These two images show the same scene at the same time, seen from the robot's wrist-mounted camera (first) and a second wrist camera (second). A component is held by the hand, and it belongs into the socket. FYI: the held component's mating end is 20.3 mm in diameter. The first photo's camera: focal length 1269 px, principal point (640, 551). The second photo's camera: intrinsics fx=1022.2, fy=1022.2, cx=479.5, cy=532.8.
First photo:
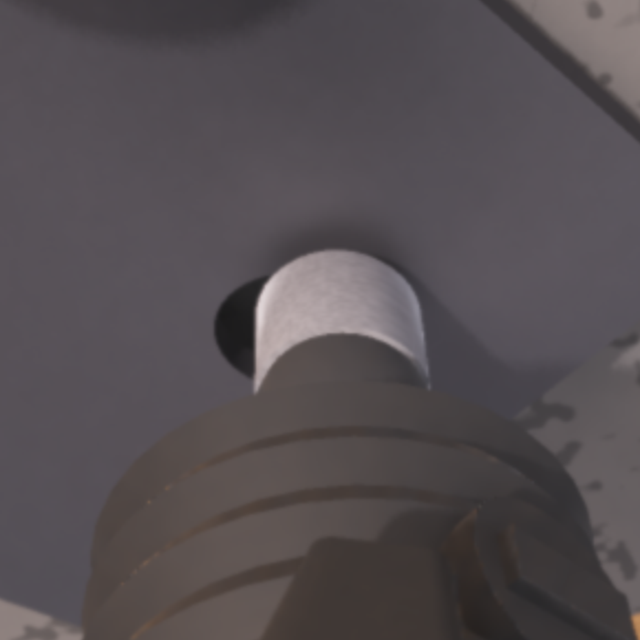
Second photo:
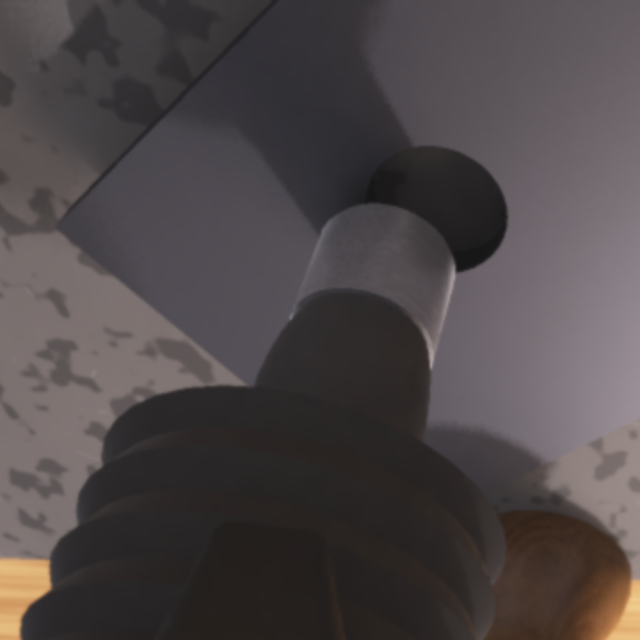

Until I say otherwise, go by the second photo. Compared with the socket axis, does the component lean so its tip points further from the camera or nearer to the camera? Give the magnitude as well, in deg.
nearer, 8°

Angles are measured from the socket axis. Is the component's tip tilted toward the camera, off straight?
Yes.

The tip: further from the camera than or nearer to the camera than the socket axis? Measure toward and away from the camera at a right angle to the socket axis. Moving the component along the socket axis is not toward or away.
further

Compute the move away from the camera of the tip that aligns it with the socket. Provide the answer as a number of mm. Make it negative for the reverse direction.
-7.3

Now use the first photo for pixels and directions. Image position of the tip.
(339, 316)

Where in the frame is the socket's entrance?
(296, 334)

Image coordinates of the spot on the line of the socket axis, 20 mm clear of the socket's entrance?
(296, 446)

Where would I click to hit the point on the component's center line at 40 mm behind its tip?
(351, 533)

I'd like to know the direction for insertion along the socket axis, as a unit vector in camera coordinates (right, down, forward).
[-0.16, -0.79, 0.59]

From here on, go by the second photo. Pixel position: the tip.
(388, 257)

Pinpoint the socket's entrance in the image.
(436, 213)

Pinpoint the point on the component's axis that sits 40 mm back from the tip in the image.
(318, 478)

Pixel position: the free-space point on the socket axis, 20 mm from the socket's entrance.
(410, 298)

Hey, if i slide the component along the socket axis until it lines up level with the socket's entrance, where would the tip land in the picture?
(393, 242)

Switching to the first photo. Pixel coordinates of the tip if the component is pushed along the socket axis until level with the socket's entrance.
(339, 296)
